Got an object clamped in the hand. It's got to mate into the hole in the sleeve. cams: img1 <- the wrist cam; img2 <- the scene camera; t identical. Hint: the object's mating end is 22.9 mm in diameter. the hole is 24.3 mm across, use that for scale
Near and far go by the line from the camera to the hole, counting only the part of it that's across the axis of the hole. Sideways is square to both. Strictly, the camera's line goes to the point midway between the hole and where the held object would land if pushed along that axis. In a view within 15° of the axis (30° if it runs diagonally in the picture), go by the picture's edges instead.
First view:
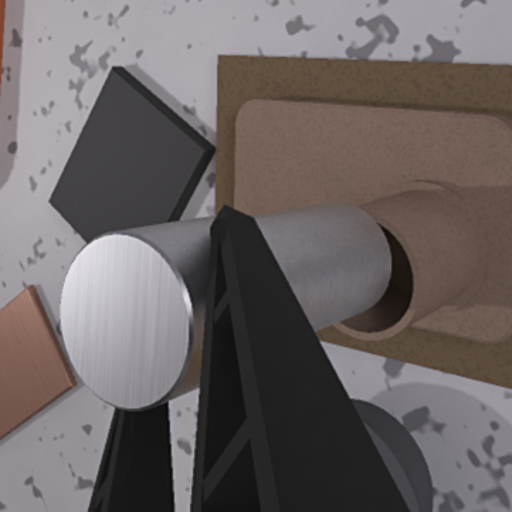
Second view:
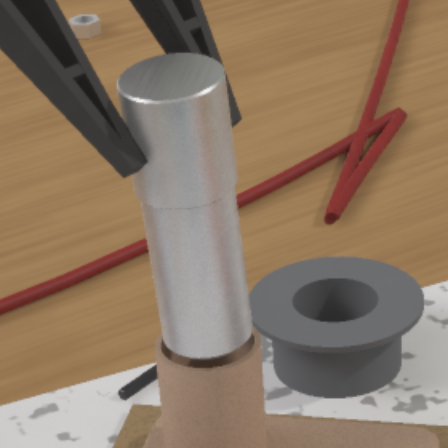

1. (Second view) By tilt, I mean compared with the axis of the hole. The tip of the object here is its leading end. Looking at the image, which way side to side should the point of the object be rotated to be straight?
Left
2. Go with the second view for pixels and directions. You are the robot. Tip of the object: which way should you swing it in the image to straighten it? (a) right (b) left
b
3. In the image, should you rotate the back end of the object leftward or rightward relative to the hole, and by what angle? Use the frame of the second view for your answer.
Rightward, 3°
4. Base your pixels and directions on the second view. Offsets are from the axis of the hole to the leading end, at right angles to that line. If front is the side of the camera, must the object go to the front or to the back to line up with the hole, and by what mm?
To the back, 4.6 mm.
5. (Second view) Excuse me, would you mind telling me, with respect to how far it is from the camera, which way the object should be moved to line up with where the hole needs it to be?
Farther from the camera
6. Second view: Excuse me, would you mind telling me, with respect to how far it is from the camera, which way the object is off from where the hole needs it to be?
Too near the camera
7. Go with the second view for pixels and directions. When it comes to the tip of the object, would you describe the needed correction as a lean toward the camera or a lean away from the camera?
Toward
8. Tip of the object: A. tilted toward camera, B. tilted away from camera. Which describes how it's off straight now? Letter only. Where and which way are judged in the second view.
B
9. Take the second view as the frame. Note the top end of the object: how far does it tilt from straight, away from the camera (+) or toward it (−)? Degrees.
-3°
